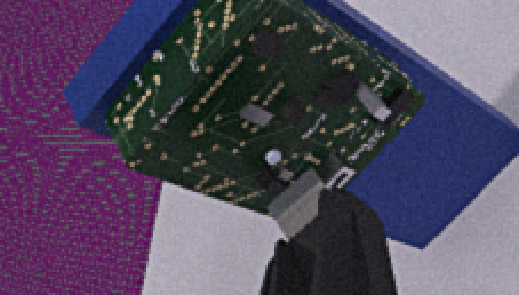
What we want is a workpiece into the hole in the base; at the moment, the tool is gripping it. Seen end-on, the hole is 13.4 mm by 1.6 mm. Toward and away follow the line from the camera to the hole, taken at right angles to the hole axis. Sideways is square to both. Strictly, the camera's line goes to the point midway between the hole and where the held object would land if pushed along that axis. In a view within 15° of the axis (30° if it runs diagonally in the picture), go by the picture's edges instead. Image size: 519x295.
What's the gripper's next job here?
Turn the workpiece 8° counterclockwise, as seen from its back end. Shift the workpiece 5.4 mm right and 12.7 mm away from the camera. Then slide it straight in.
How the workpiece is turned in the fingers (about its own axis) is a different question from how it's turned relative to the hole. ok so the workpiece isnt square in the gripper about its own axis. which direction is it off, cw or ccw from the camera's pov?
cw
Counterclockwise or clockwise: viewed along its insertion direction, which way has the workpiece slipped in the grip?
It has slipped clockwise in the grip.
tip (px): [290, 187]
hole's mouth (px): [325, 194]
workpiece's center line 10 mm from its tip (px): [312, 221]
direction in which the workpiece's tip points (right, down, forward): [-0.46, -0.59, 0.66]
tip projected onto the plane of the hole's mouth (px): [286, 181]
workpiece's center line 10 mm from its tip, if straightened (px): [312, 221]
